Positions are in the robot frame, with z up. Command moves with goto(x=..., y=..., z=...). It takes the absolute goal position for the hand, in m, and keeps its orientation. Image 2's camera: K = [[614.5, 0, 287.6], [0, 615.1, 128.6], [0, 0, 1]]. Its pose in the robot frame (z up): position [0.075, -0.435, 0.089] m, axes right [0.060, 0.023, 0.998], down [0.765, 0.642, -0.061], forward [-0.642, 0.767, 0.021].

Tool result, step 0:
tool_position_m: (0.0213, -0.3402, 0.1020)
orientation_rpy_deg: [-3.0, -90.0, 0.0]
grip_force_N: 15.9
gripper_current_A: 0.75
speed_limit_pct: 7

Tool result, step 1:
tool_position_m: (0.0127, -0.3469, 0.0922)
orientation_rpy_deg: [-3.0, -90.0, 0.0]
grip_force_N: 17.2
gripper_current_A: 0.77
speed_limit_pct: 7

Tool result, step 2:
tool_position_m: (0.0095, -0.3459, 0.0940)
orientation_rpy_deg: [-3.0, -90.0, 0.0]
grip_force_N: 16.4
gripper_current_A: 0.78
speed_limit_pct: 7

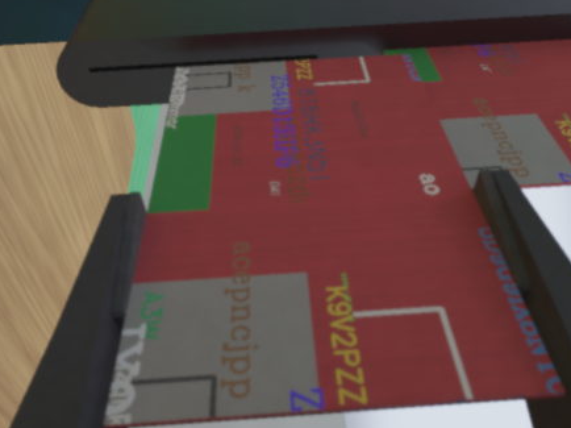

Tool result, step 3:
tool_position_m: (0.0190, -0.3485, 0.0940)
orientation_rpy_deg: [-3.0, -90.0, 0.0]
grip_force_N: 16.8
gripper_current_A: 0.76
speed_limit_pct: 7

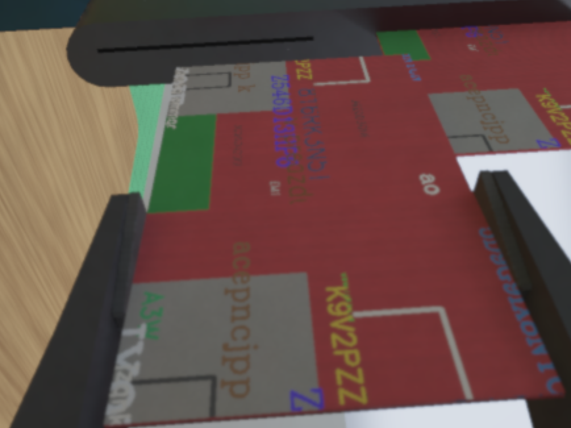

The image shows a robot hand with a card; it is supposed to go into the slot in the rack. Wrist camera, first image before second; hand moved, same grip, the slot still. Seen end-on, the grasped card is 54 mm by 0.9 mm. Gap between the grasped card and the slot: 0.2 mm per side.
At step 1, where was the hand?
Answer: (0.0127, -0.3469, 0.0922)
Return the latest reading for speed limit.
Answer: 7%
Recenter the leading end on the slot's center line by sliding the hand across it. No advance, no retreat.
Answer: goto(x=0.0193, y=-0.3474, z=0.0728)
